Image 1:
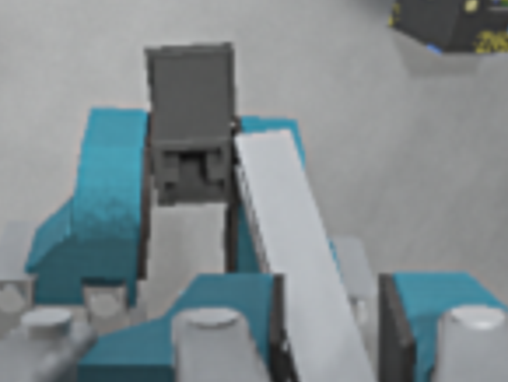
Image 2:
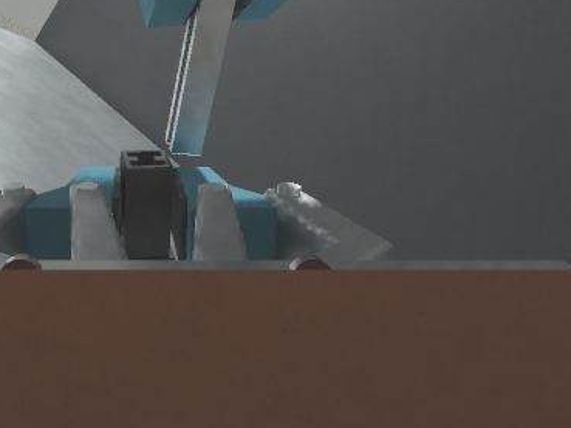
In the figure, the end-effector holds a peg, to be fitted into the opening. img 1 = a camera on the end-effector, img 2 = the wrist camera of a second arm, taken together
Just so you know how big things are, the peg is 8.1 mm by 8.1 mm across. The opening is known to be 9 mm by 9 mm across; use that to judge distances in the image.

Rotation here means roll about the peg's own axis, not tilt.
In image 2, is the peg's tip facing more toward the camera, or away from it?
Away
